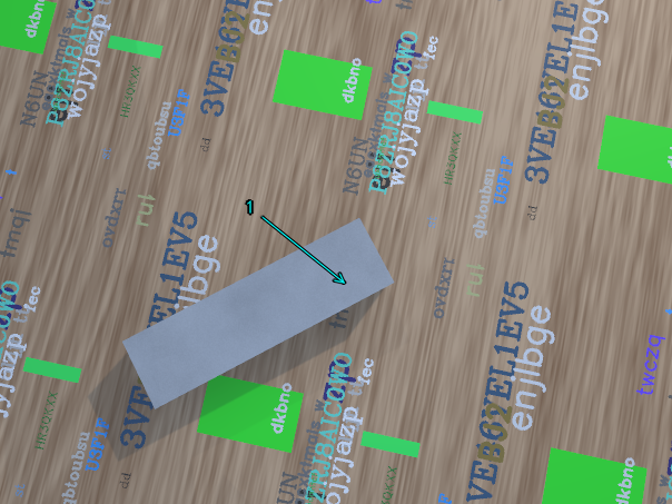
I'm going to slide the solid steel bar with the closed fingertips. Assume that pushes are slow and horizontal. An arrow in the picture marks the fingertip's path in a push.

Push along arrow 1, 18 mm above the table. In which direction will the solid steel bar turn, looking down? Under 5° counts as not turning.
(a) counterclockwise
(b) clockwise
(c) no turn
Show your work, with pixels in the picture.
The push goes from [262, 217] to [343, 282].
In the picture, it goes mostly right.
The center of mass is at [261, 311].
The push's line passes above the center of mass.
Pushing right, above the center of mass, turns it clockwise.
Answer: b
